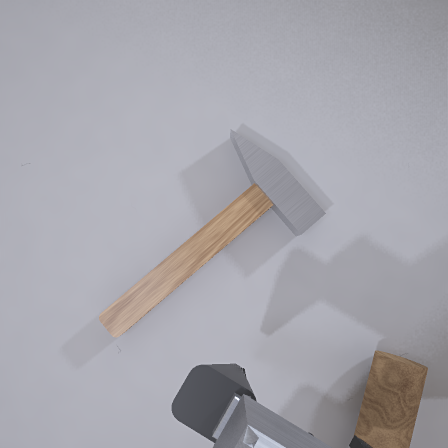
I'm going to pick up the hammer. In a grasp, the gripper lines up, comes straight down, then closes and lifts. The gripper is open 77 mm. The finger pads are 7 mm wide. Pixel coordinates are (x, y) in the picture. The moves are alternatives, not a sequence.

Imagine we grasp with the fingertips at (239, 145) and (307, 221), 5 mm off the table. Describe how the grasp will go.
A finger hits the hammer on the way in.

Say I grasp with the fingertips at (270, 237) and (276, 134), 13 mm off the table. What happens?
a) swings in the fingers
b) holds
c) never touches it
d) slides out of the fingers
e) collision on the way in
b

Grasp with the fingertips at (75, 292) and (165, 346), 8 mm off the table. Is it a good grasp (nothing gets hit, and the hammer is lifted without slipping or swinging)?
No

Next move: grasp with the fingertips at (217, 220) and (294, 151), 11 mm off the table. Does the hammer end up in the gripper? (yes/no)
no
